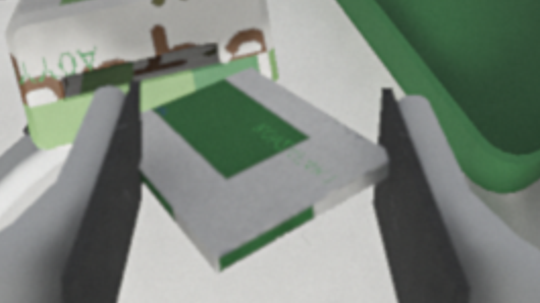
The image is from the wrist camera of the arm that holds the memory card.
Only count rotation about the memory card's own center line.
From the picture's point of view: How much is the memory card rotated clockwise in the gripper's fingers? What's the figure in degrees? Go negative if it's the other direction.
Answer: -11

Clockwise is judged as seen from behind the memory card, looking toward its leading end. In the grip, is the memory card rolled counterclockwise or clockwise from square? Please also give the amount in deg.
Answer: counterclockwise, 11 degrees

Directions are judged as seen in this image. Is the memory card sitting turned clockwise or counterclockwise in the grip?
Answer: counterclockwise
